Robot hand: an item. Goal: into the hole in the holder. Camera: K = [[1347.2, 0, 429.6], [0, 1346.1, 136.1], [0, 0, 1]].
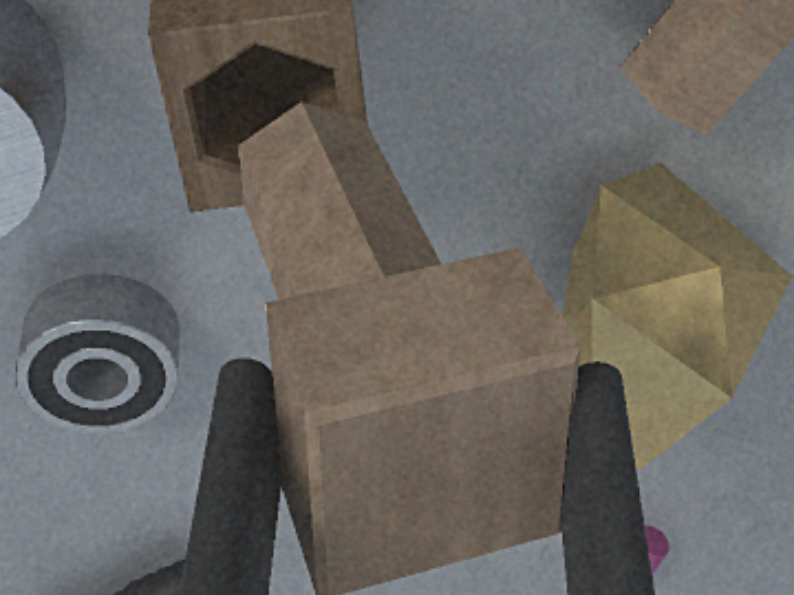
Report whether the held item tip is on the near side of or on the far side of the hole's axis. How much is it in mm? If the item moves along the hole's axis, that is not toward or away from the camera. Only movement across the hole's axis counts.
4 mm to the far side

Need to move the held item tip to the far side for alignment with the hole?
No

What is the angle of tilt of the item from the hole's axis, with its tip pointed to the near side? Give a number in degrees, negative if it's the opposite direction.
0

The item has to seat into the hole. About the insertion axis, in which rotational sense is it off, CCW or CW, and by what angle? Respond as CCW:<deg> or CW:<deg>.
CW:5

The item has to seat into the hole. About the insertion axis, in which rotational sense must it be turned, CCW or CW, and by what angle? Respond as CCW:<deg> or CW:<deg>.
CCW:5
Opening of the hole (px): (268, 116)
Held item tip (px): (304, 163)
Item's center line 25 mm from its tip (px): (358, 283)
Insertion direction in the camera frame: [-0.12, -0.58, 0.81]
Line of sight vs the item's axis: 38°
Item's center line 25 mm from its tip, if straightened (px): (315, 291)
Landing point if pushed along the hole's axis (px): (303, 141)
